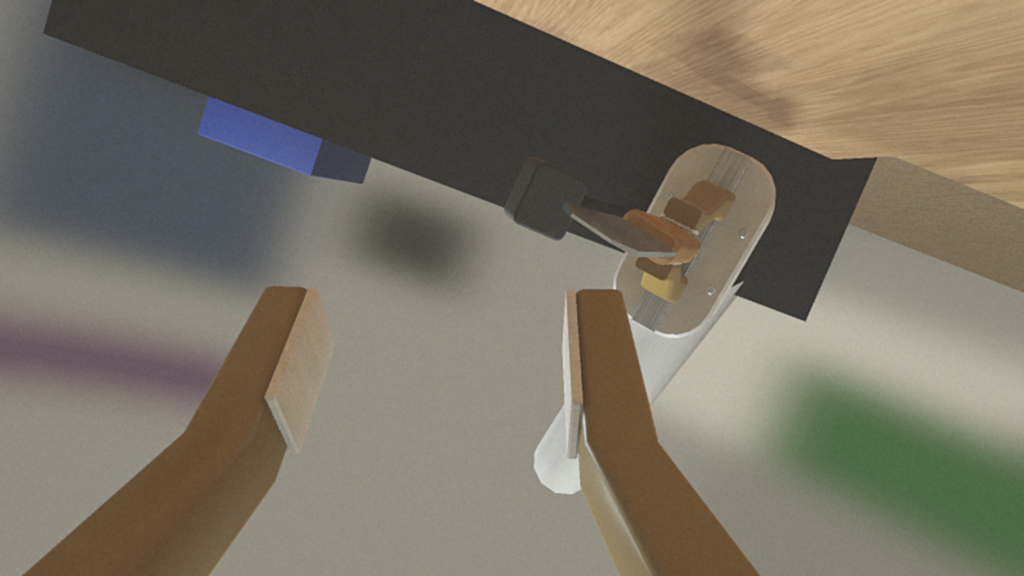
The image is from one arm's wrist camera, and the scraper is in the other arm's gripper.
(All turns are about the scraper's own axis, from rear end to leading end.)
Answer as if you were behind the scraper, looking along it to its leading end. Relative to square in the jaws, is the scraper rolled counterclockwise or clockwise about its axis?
Counterclockwise
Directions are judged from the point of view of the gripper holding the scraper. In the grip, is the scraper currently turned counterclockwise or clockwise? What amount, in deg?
Counterclockwise, 5.5 deg
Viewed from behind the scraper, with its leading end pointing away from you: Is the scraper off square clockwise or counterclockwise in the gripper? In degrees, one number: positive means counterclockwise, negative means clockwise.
5.5
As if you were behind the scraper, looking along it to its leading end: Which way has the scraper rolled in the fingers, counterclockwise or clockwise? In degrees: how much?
Counterclockwise, 5.5 deg
